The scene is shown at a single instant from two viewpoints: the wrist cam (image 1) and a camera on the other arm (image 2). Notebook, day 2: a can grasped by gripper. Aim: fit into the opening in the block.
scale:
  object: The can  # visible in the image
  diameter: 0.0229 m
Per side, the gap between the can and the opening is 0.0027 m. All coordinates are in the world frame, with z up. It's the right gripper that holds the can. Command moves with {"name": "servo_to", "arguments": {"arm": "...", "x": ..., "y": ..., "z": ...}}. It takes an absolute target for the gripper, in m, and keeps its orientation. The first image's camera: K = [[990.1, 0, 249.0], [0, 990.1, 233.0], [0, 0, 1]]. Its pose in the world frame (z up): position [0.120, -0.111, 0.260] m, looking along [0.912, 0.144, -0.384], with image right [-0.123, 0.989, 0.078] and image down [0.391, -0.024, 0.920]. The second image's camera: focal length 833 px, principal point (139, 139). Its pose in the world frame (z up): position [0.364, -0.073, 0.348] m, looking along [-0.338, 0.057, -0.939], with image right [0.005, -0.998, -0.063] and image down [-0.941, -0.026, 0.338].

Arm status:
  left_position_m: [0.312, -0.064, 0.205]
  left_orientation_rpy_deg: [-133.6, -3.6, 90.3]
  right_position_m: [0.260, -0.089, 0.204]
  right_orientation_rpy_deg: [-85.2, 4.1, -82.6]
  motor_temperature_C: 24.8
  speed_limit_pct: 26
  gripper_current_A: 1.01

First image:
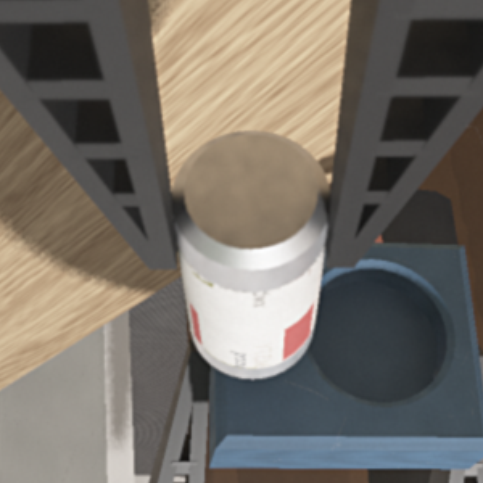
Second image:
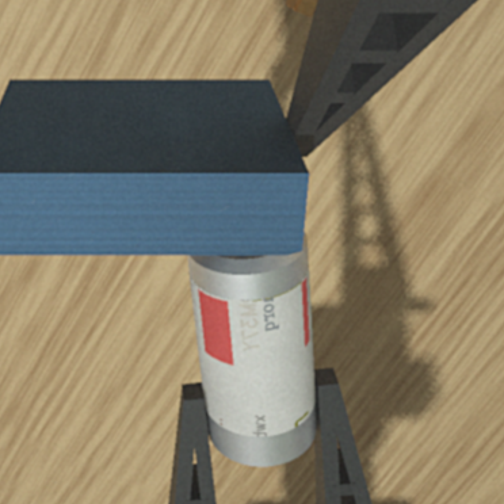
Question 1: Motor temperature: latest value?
24.8 C

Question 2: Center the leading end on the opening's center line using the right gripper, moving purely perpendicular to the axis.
{"name": "servo_to", "arguments": {"arm": "right", "x": 0.260, "y": -0.063, "z": 0.204}}
